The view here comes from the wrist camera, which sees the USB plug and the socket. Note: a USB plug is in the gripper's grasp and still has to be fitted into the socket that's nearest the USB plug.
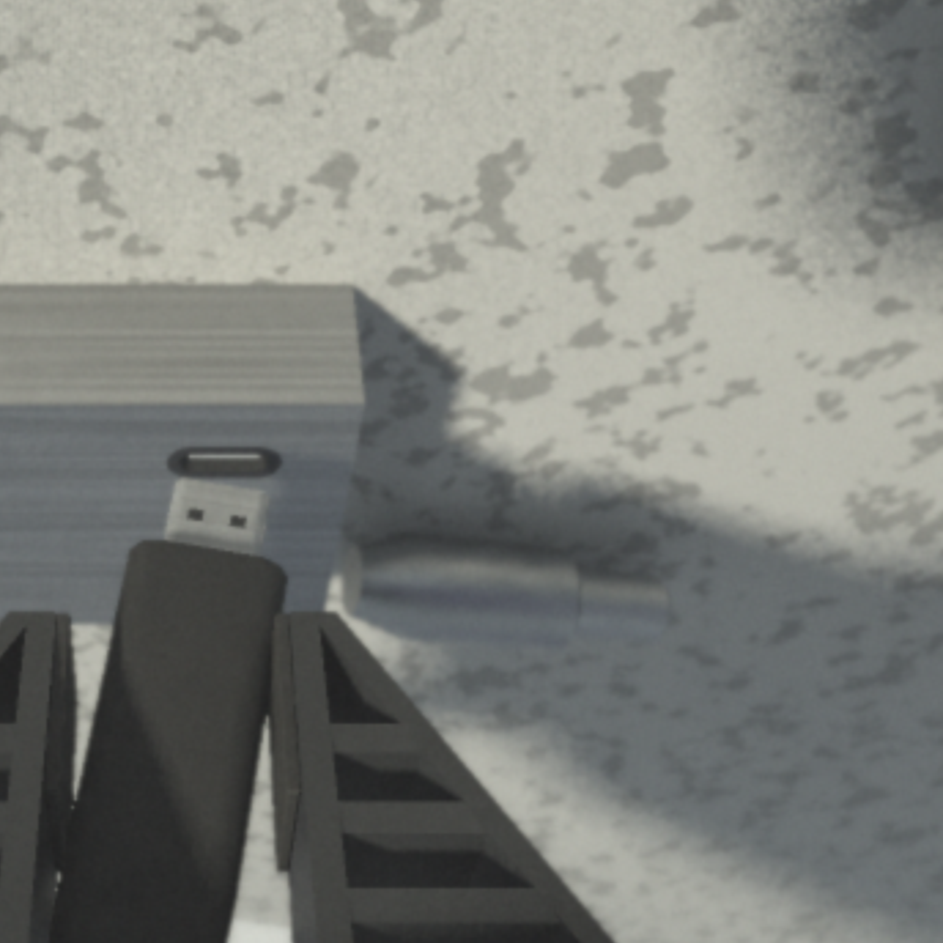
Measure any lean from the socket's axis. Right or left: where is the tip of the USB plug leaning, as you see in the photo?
right
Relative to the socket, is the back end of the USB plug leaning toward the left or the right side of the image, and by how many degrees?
Toward the left side, 11 degrees
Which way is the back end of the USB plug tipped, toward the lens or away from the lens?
Away from the lens
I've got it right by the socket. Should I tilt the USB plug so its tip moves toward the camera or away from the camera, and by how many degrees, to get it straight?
Tip away from the camera, 8°
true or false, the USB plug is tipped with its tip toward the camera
true
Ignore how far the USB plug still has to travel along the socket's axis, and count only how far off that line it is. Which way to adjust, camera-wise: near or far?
Far.
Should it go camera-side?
No.
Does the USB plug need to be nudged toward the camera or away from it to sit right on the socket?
Away from it
